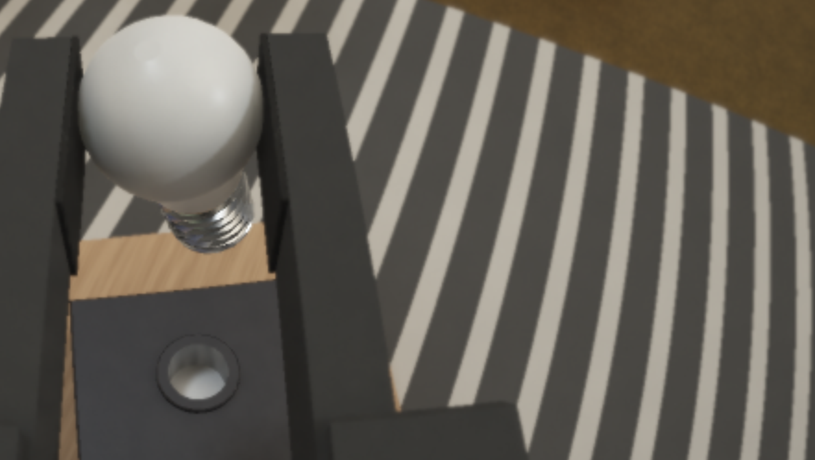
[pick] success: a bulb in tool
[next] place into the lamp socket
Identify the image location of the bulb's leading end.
[212, 216]

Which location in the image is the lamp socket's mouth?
[198, 371]

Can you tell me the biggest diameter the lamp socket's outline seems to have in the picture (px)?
60

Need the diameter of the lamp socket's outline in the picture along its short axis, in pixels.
55

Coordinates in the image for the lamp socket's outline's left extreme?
[168, 369]

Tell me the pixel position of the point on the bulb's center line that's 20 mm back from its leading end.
[185, 148]

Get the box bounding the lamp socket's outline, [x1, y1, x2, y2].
[168, 344, 228, 399]

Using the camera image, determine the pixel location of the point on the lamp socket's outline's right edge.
[228, 372]

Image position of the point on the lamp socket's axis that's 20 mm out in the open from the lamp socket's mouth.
[200, 339]

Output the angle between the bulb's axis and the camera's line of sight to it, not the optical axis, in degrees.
30

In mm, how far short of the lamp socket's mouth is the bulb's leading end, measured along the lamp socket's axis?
78 mm

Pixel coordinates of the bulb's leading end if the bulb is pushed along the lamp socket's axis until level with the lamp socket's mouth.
[200, 385]

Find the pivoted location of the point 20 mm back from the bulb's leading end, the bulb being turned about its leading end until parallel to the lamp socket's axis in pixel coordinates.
[216, 139]

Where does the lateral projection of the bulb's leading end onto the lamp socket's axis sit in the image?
[207, 196]

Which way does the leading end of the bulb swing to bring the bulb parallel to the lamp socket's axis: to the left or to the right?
left

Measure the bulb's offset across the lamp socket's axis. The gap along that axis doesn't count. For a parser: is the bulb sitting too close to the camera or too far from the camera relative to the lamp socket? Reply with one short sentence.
It is too close to the camera.

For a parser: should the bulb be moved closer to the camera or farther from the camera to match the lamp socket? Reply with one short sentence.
It should be moved farther from the camera.

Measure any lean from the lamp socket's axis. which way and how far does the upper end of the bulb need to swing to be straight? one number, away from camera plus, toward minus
+4°

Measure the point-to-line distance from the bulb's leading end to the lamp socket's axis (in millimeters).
4
